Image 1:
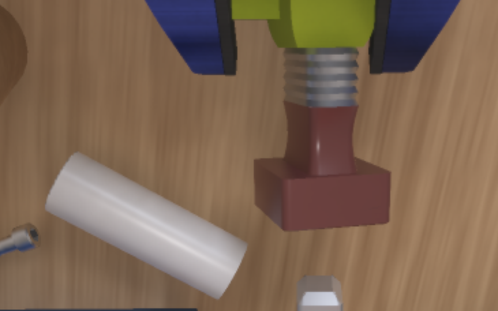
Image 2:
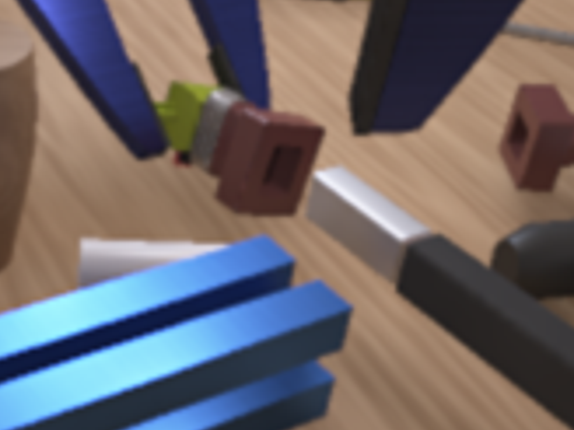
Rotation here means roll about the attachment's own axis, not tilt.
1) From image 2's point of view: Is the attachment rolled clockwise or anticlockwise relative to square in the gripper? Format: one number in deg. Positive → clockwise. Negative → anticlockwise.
17

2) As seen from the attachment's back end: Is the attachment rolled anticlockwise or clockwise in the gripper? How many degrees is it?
17° anticlockwise
